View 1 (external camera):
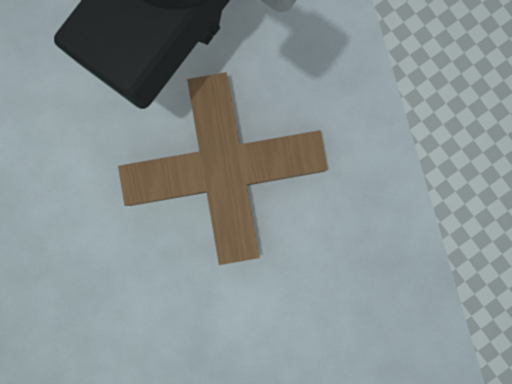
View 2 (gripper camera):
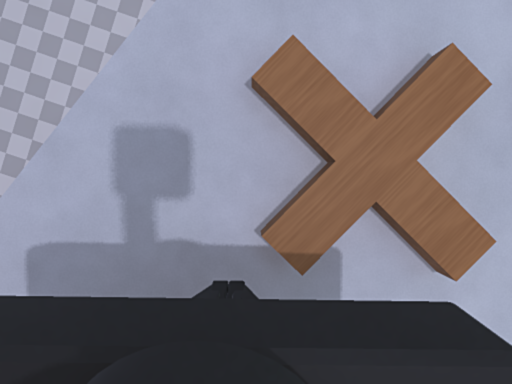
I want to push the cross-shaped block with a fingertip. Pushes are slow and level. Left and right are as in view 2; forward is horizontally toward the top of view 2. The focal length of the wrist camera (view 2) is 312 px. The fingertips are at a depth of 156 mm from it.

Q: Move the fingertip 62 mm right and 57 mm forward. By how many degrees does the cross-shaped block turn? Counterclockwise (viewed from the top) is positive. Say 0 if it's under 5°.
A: 0
